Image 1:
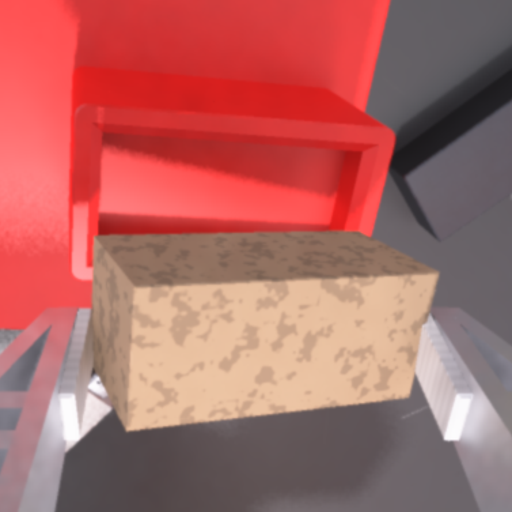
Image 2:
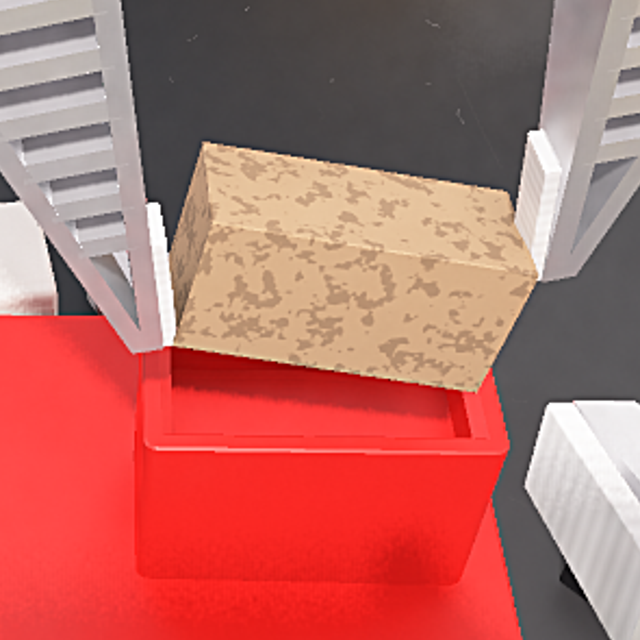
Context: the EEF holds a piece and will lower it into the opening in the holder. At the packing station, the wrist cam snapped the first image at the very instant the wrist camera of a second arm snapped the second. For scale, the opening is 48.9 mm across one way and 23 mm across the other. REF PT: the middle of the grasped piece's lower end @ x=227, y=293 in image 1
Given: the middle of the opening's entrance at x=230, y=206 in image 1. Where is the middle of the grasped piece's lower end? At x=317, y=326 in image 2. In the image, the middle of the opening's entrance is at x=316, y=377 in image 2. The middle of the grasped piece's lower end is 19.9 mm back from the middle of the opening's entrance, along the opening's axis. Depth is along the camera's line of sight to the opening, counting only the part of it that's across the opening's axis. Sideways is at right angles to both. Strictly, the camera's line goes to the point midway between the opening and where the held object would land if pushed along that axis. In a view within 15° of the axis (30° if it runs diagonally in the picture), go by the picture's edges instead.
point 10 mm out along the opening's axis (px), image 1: x=241, y=226
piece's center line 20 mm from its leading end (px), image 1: x=281, y=342
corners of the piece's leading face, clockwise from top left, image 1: x=93, y=235, x=357, y=230, x=336, y=340, x=89, y=360
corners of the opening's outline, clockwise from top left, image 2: x=170, y=329, x=453, y=331, x=475, y=430, x=173, y=426
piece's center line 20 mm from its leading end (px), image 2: x=361, y=219
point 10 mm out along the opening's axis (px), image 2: x=324, y=335
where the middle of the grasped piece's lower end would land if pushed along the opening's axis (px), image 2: x=300, y=413
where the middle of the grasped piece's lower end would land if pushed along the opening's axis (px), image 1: x=207, y=247

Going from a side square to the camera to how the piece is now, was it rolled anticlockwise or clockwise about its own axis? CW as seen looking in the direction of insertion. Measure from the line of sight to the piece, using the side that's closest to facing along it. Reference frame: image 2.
anticlockwise

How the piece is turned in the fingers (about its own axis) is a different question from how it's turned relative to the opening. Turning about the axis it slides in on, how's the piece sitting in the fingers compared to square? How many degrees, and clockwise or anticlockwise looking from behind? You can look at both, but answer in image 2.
5.1 degrees clockwise

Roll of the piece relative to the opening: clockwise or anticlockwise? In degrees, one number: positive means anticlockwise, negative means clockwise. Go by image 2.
0.1

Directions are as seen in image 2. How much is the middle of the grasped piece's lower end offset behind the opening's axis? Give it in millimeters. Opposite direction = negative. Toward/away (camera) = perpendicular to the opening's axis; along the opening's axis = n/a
-9

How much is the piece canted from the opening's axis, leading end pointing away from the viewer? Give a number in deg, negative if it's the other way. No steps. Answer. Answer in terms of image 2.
-8.1

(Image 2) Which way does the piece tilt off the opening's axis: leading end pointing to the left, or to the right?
left

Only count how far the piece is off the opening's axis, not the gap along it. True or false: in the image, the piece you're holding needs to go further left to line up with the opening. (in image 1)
False

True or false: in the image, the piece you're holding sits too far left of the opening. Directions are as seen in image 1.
True

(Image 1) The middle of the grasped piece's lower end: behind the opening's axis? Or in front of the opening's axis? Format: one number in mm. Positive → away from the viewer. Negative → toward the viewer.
5

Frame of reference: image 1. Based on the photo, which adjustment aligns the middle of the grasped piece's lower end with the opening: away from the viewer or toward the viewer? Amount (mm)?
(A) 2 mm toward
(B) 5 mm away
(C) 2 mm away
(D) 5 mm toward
D
